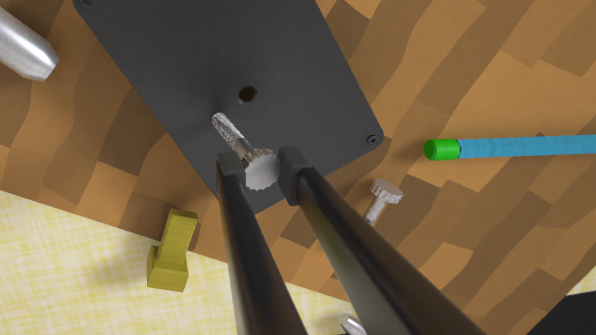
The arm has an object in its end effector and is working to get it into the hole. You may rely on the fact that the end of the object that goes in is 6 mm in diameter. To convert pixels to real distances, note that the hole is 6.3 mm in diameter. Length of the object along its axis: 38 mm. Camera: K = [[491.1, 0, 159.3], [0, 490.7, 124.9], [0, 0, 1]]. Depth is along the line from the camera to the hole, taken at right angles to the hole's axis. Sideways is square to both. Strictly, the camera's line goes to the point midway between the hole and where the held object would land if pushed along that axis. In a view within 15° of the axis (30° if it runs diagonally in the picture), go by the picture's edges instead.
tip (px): [218, 118]
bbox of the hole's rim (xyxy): [239, 88, 255, 103]
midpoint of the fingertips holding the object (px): [257, 168]
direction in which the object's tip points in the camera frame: [-0.29, -0.48, 0.83]
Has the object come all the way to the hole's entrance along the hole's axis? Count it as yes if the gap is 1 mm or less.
yes
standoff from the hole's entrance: 0.8 mm
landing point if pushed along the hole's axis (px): [217, 117]
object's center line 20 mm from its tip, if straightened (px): [226, 141]
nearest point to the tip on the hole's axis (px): [247, 96]
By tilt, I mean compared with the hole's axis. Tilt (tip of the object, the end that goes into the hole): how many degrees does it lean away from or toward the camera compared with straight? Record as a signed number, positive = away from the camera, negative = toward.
-10°
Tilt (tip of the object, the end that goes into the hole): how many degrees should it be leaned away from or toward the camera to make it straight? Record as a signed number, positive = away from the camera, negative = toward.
10°
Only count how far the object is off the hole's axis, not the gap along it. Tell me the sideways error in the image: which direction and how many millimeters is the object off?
Left, 14.1 mm
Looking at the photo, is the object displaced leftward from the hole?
Yes
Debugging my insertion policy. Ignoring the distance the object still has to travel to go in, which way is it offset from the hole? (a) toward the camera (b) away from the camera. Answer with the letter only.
b
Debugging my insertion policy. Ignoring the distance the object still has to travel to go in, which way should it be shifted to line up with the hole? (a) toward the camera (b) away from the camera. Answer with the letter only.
a
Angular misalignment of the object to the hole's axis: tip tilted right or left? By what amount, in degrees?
11° left
